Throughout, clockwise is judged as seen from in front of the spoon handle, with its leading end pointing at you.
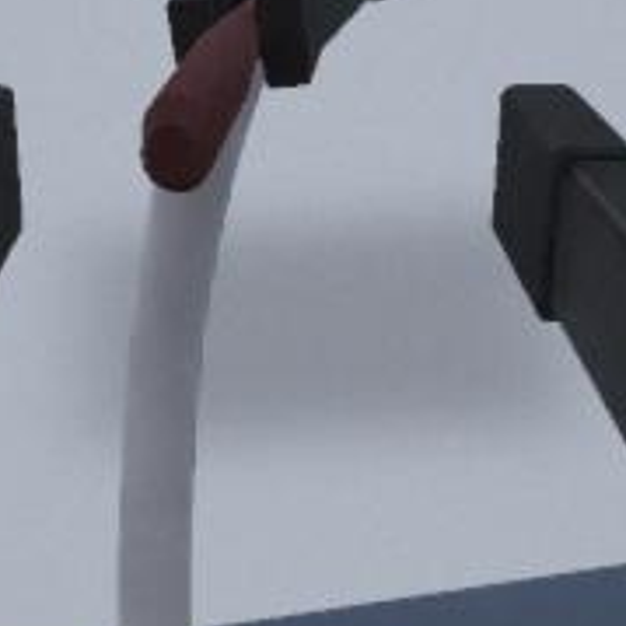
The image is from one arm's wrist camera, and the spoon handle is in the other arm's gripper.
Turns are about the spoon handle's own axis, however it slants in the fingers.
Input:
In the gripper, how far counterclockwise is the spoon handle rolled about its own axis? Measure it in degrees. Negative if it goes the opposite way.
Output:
-13

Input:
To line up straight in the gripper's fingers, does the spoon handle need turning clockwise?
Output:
No
